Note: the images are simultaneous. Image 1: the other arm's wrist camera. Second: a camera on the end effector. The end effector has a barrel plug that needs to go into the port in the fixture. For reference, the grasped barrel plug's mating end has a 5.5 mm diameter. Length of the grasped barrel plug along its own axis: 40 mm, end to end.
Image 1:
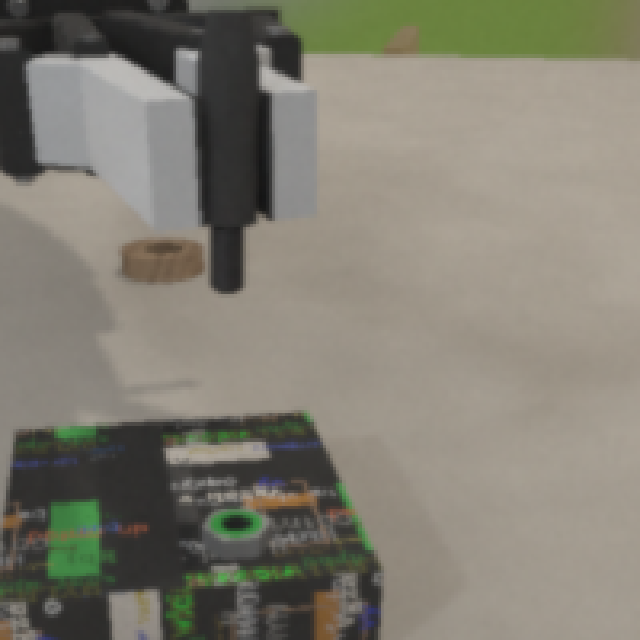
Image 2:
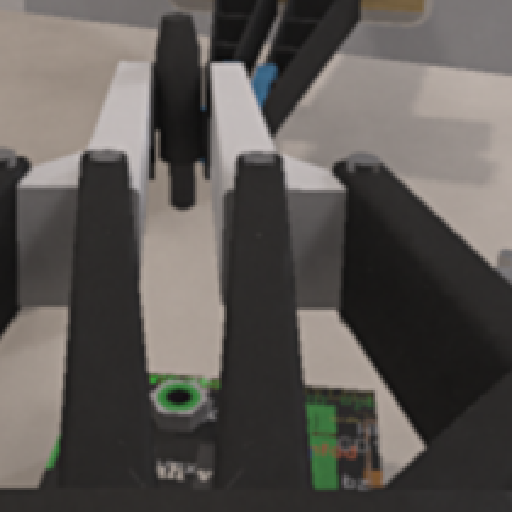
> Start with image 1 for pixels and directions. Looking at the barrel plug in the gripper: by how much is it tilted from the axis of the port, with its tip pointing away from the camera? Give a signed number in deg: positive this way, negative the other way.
-1
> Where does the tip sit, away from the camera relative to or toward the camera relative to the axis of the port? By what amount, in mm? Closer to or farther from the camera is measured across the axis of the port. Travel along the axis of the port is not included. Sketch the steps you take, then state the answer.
Image 1: tip at (227, 290), port at (236, 523)
Image 2: tip at (183, 206), port at (178, 396)
Let g be the gap along the axis, d the offset away from image 1's camera, and s the offset to the right in image 1
s ≈ -0.8 mm
In image 1 it looks 36.7 mm out along the axis: 0.86 g + 0.5 d = 36.7
In image 2 it looks 35.8 mm out along the axis: 0.81 g - 0.56 d + 0.16 s = 35.8
Solving: g = 43.4 mm, d = -1.3 mm
Answer: 1.3 mm toward
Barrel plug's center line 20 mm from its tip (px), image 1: (228, 160)
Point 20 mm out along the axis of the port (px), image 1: (234, 421)
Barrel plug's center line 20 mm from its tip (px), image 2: (180, 114)
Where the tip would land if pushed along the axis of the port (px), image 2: (184, 393)
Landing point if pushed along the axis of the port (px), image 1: (231, 527)
